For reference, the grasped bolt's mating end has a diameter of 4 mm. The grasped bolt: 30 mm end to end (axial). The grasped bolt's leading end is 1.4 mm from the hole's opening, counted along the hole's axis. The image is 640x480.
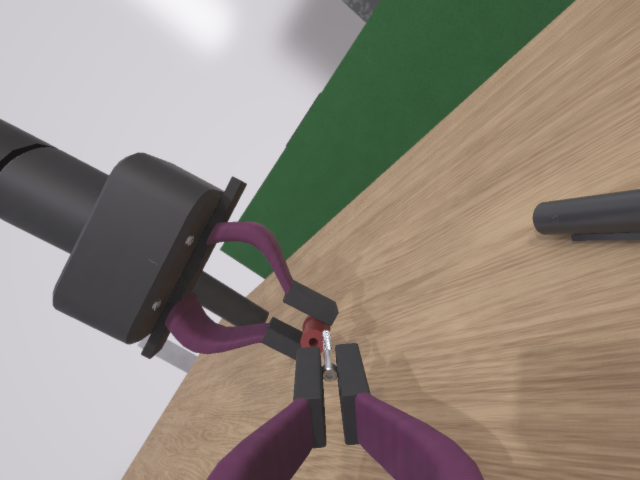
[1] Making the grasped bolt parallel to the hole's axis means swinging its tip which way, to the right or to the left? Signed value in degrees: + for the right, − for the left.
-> 6.3
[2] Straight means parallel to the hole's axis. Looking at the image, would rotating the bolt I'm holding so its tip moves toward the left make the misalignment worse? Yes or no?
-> Yes
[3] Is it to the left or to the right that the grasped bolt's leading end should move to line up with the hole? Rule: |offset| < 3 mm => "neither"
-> Left
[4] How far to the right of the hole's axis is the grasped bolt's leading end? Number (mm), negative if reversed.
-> 5.4
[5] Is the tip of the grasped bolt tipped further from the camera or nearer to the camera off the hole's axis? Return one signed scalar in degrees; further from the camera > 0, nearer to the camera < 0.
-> -11.7
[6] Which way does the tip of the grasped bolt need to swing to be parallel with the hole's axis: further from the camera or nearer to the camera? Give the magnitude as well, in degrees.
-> Further, 11.7°
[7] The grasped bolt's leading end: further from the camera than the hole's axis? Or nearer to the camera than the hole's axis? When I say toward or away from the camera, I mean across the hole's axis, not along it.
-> Nearer
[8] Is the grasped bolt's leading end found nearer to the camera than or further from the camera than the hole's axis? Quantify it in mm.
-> Nearer, 5.8 mm
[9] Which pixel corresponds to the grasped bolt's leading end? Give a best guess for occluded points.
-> (326, 333)
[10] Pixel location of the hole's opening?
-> (313, 342)
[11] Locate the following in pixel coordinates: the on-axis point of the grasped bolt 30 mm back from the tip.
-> (329, 374)
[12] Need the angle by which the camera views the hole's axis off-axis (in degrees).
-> 19.6°
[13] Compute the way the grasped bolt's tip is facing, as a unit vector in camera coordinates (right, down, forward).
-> [-0.03, -0.24, 0.97]
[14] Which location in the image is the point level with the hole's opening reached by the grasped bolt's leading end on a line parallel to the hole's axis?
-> (326, 332)
